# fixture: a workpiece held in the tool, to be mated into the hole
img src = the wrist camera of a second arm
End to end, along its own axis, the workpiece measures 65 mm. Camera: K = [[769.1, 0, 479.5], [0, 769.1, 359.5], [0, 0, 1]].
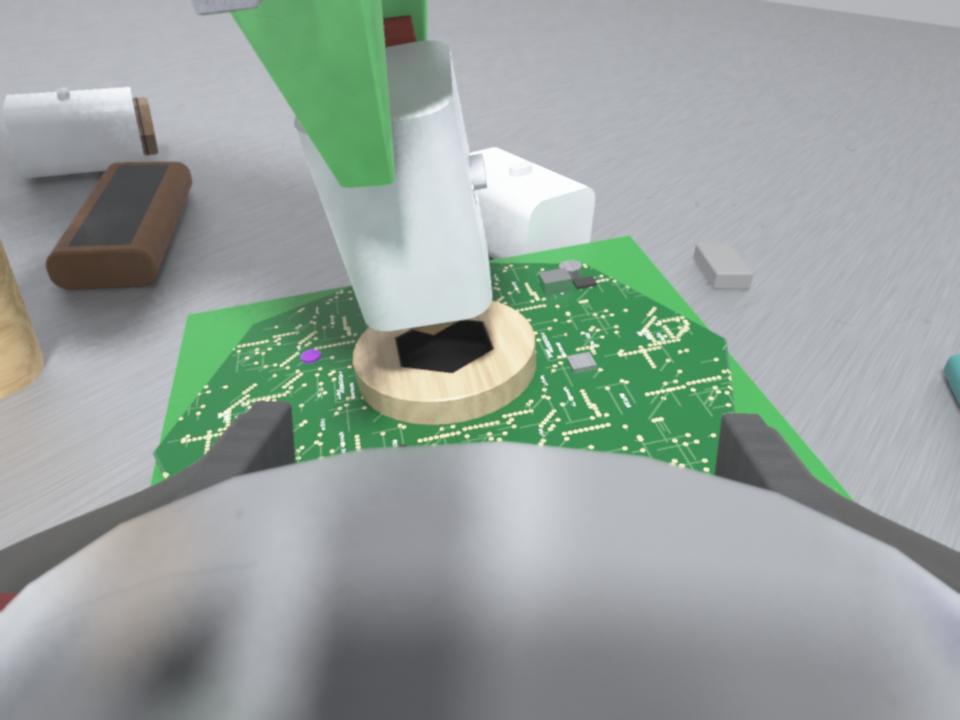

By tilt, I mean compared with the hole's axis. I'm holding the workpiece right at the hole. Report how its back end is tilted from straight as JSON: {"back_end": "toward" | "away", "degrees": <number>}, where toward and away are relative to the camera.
{"back_end": "toward", "degrees": 10.0}

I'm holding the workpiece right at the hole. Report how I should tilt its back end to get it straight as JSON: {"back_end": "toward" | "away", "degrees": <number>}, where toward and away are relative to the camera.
{"back_end": "away", "degrees": 10.0}

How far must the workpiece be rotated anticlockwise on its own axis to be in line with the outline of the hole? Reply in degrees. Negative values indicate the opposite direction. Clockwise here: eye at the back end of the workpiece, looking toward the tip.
+9.5

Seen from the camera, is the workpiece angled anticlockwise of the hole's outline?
No

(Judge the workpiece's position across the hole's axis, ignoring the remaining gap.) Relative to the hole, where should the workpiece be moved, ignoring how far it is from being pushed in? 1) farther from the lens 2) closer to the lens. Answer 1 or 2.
1

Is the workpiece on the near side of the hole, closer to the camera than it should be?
Yes
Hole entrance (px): (443, 343)
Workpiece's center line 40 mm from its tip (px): (400, 179)
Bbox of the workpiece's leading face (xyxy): [389, 269, 477, 333]
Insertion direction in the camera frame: [0.09, 0.81, 0.58]
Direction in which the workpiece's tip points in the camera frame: [0.16, 0.69, 0.71]

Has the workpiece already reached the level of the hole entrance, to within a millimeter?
No
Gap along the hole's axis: 17 mm
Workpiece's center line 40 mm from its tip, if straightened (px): (412, 164)
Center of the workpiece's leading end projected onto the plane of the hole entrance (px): (440, 347)
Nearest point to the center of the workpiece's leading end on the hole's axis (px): (436, 295)
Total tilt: 11.2°
